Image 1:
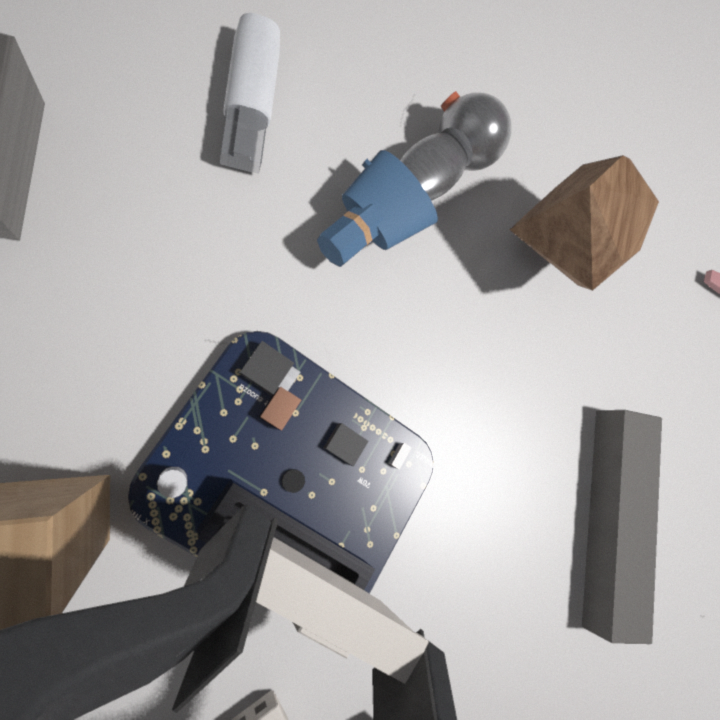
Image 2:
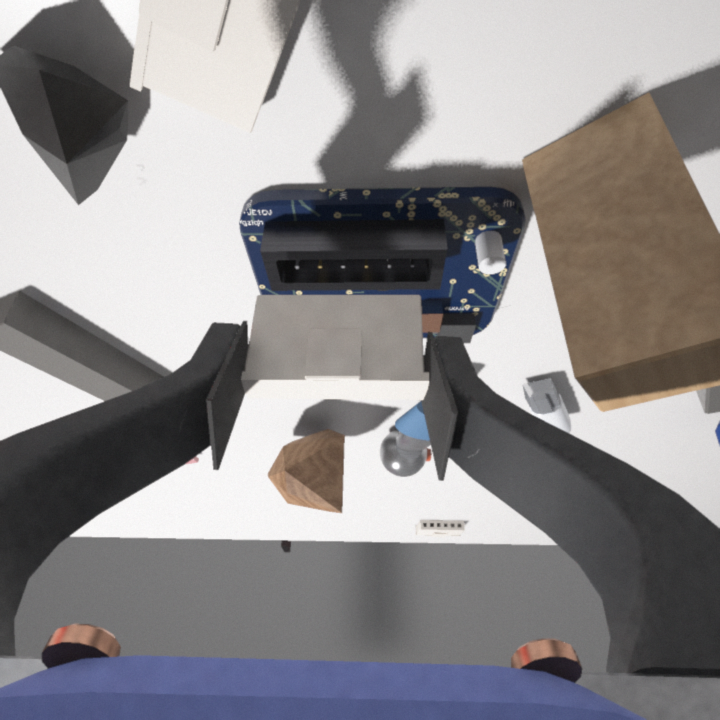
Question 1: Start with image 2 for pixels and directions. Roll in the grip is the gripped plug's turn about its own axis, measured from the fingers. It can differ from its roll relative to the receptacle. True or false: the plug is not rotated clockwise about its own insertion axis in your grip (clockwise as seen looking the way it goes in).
True

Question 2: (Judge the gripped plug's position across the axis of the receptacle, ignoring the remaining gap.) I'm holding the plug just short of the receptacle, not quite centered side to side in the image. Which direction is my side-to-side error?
Leftward.

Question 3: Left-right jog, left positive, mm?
-3.6 mm

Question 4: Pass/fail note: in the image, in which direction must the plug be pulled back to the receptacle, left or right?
Right

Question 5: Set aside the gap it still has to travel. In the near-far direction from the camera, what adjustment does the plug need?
Move it farther from the camera.

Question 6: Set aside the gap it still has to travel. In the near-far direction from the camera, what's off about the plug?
It's too near the camera.
